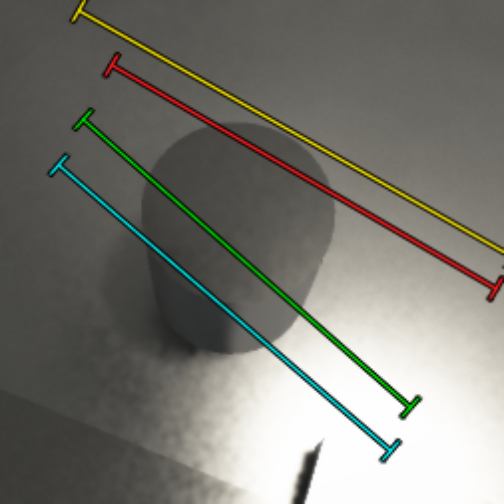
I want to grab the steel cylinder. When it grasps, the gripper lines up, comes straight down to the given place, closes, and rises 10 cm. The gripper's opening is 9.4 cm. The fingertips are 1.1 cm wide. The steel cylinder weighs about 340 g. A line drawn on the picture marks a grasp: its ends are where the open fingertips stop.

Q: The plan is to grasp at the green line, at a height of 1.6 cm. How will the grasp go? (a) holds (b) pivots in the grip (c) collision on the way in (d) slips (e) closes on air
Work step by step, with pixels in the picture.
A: Open fingertips: (83, 119) and (410, 407)
Way in: clear.
The fingers overlap it by 2.5 cm from their tips.
Width at the pads: 3.6 cm
Once gripped, the pads press on it head-on.
Weight: about 340 g
Center of mass: (233, 244), 0.0 cm horizontally from the middle of where it's gripped
The pads can hold that.
Answer: a
